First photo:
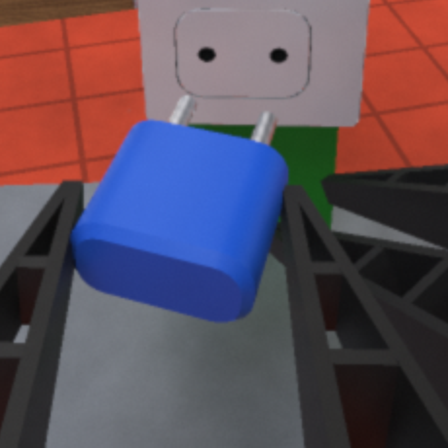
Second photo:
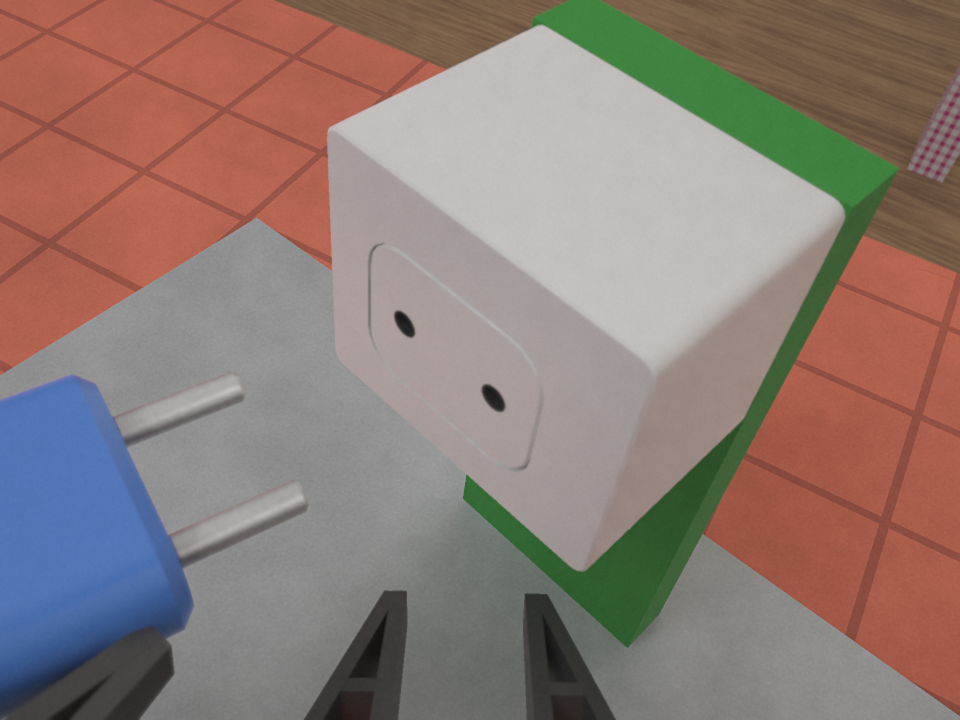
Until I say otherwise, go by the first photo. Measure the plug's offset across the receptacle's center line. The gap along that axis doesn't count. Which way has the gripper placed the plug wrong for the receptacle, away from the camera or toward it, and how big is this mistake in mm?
Toward the camera, 5 mm.

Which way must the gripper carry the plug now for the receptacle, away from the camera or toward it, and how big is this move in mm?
Away from the camera, 5 mm.

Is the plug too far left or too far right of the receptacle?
left

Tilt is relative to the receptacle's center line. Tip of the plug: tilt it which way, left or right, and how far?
13° to the left

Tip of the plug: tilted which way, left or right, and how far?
13° to the right

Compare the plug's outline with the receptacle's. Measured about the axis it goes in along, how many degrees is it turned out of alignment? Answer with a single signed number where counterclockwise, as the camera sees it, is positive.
-3 degrees

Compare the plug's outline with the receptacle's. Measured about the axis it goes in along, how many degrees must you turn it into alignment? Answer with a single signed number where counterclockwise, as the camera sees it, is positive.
+3 degrees
